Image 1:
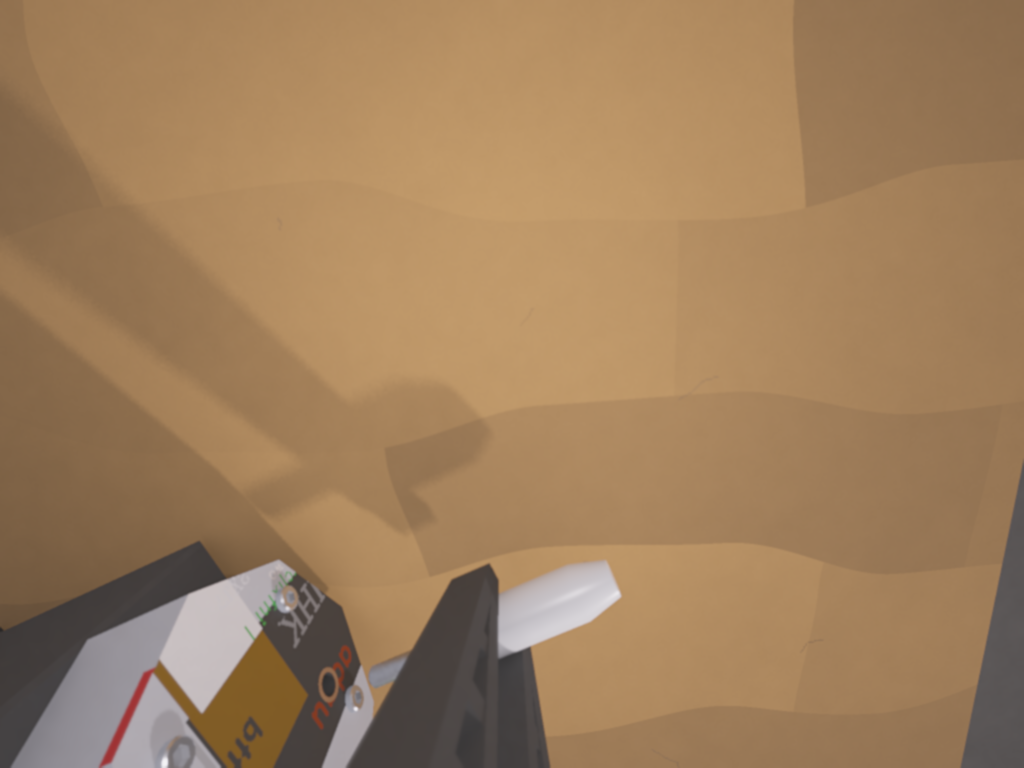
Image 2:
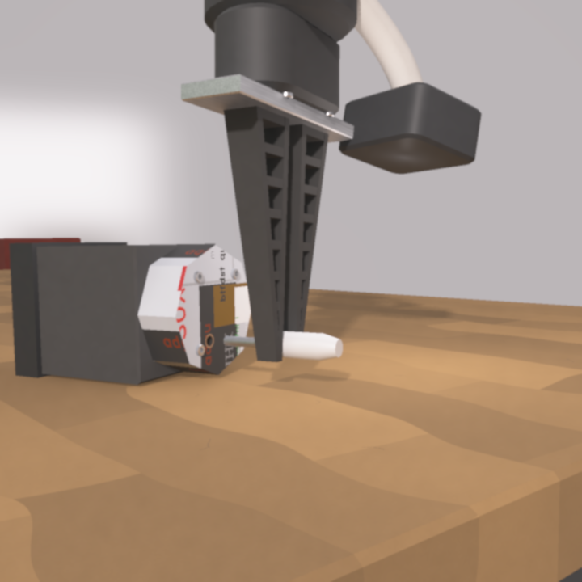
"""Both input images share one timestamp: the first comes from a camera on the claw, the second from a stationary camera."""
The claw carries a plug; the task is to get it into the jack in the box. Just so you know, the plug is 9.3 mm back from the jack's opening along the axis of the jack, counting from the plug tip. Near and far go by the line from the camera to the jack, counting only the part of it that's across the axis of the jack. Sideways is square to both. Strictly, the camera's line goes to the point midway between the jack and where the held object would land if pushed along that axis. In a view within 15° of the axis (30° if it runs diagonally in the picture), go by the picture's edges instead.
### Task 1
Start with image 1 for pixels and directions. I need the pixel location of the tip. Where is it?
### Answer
[372, 677]
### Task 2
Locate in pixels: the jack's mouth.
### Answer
[328, 684]
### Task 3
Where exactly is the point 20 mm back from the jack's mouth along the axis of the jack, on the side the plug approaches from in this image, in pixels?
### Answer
[417, 647]
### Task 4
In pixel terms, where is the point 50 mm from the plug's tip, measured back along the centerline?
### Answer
[605, 580]
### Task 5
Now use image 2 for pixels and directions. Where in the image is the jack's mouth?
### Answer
[209, 340]
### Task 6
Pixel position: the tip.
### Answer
[225, 340]
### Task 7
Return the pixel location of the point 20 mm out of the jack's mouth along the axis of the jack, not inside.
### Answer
[249, 343]
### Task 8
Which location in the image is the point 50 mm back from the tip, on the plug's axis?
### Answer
[335, 348]
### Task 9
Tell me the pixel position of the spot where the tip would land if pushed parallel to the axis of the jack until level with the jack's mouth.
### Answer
[207, 339]
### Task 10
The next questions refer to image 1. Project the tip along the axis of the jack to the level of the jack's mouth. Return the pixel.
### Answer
[331, 694]
